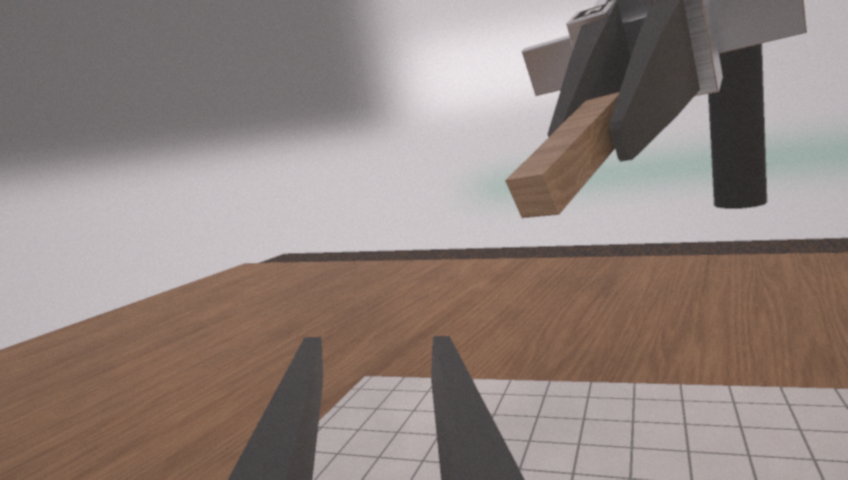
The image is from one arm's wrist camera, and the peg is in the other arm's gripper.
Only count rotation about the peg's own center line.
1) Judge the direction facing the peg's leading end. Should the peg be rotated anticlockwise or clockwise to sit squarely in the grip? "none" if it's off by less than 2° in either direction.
clockwise

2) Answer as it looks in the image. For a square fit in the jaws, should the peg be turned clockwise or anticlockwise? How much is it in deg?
clockwise, 5°
